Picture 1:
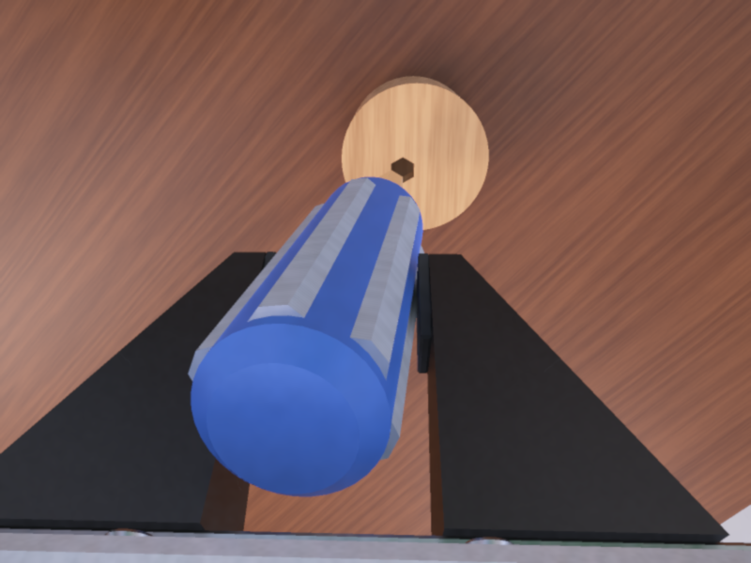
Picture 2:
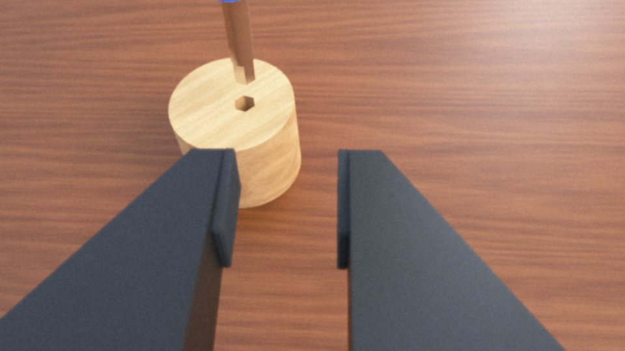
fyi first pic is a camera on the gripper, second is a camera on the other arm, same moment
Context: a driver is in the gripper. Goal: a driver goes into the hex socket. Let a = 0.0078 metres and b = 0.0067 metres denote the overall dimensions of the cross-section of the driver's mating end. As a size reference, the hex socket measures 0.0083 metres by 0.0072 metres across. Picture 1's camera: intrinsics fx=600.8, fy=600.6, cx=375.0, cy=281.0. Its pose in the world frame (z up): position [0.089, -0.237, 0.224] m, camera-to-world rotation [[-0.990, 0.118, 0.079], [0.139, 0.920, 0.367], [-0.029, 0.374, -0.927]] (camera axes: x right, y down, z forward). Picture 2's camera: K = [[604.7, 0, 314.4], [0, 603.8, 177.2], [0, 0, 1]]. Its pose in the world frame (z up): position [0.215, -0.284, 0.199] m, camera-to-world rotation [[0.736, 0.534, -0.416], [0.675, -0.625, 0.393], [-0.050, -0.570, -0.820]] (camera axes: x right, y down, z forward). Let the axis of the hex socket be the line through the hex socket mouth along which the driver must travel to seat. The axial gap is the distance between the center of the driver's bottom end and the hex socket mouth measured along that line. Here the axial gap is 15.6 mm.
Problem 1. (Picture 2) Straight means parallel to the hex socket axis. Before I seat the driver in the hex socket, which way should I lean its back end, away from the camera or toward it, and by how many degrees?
Away from the camera, by 4.7 degrees.

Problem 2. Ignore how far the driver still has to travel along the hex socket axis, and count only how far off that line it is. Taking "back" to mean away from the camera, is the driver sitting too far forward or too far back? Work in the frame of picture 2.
too far forward

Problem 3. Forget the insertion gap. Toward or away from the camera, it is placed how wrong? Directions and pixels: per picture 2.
Too much toward the camera
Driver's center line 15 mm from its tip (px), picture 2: (240, 46)
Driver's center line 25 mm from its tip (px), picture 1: (381, 205)
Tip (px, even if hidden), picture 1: (391, 183)
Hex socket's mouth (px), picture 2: (244, 103)
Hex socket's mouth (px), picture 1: (402, 170)
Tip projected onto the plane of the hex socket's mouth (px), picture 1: (391, 172)
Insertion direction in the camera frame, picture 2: [0.05, 0.57, 0.82]
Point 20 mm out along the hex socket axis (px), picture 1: (403, 184)
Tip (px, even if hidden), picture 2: (245, 77)

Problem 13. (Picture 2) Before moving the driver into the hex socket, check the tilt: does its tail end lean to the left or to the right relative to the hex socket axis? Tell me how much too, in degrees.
2.5° right

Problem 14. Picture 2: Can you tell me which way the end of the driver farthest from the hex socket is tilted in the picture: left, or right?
Right
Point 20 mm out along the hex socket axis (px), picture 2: (235, 63)
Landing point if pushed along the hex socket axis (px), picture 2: (251, 108)

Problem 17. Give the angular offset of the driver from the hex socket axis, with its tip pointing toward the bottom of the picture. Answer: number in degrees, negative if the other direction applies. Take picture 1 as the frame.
-0.1
